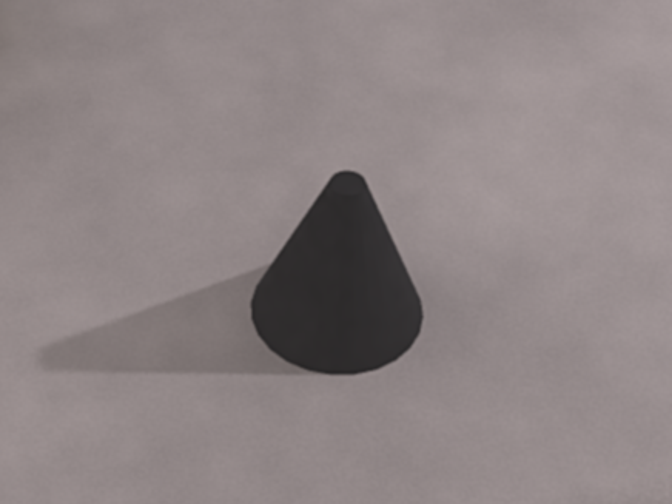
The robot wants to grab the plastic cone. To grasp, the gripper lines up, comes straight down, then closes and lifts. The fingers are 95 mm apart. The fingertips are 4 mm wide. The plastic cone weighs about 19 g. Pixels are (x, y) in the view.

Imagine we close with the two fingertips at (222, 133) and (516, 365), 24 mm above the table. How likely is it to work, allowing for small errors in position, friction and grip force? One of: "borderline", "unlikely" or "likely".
likely
